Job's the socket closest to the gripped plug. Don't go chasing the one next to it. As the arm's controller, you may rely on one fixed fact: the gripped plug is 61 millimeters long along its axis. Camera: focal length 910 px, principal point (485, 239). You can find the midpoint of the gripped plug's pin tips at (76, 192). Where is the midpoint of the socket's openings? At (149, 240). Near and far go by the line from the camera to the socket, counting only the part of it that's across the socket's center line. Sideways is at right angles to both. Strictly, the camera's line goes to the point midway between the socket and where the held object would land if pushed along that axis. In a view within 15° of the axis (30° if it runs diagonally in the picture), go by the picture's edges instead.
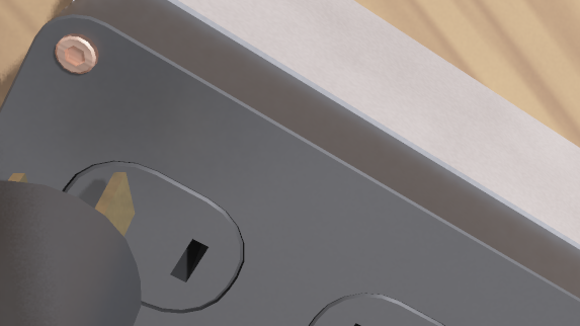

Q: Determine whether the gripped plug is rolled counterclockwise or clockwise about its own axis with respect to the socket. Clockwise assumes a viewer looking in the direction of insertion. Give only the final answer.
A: counterclockwise
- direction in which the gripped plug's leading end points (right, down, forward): [-0.07, -0.56, 0.82]
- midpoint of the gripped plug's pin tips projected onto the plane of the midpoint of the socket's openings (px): (96, 163)
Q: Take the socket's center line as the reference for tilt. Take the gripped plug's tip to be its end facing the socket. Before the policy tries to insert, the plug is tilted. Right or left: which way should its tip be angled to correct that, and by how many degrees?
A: Right, 3 degrees
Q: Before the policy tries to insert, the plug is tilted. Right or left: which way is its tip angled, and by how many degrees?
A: Left, 3 degrees
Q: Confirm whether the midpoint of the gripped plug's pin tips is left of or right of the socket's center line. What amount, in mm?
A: 12 mm left
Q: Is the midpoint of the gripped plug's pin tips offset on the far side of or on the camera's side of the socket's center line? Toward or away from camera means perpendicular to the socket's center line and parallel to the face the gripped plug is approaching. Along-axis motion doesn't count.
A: camera's side
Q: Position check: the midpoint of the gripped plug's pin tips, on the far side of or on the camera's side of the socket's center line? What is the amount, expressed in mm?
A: 7 mm to the camera's side
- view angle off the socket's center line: 33 degrees
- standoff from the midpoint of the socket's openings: 9 mm
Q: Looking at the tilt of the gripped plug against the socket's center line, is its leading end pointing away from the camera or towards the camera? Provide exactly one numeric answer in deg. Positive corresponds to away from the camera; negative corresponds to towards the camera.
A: -4
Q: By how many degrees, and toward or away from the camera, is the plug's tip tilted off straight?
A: 4 degrees, toward the camera.
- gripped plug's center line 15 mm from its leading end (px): (37, 257)
